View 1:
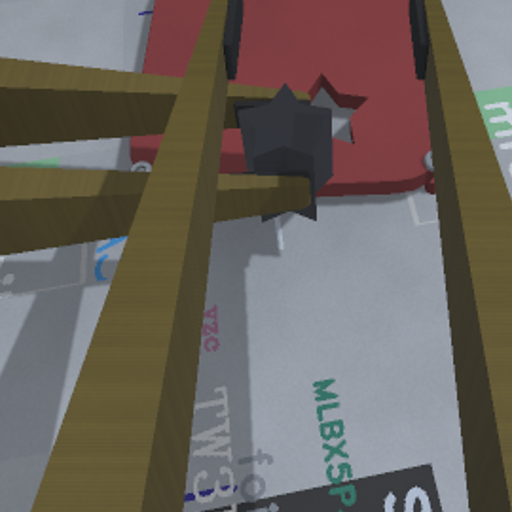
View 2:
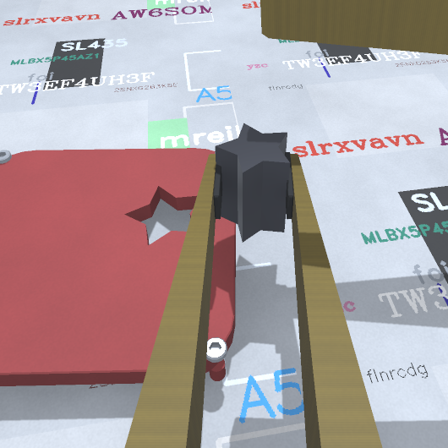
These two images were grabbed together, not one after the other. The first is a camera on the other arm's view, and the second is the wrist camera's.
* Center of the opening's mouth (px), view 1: [323, 111]
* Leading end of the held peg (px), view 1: [290, 188]
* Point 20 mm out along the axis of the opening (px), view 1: [321, 71]
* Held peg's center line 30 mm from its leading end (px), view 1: [284, 125]
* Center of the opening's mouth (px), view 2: [166, 213]
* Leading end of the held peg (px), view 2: [254, 215]
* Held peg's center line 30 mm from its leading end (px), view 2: [255, 150]
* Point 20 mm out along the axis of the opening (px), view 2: [160, 174]
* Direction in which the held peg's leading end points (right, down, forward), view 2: [-0.02, 0.77, 0.64]
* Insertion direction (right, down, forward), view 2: [0.00, 0.77, 0.64]
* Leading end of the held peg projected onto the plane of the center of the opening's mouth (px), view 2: [254, 232]
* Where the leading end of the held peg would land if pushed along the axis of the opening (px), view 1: [292, 205]

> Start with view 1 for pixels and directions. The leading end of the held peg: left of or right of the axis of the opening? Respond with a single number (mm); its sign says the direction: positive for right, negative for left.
-11

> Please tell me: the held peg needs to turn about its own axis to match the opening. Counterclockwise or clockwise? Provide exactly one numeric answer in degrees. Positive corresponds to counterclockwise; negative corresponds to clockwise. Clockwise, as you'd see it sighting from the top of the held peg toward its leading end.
1

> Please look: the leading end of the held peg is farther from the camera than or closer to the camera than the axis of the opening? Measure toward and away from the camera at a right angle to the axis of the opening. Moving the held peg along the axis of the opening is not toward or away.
Closer
